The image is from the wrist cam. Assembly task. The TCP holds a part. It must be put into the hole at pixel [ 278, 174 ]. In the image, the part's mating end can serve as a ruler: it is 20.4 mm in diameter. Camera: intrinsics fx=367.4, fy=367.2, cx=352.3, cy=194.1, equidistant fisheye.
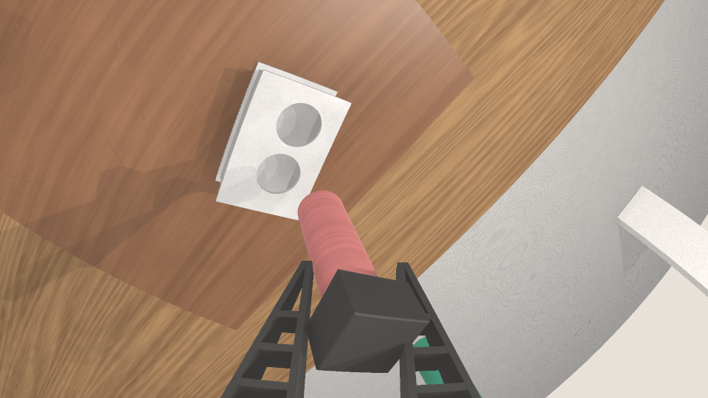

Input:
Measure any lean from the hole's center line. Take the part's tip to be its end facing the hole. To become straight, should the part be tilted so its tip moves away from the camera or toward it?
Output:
It should be tilted so its tip moves toward the camera.

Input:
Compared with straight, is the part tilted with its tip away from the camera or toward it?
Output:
It's tilted with its tip away from the camera.

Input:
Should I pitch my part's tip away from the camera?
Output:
No.

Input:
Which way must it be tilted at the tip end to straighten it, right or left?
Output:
left

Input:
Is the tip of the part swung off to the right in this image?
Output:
Yes.

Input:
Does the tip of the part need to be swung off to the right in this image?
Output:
No.

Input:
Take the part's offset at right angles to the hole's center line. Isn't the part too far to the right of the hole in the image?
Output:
Yes

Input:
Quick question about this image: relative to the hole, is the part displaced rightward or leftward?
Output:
It's displaced rightward.

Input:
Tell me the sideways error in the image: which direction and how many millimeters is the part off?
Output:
Right, 11.4 mm
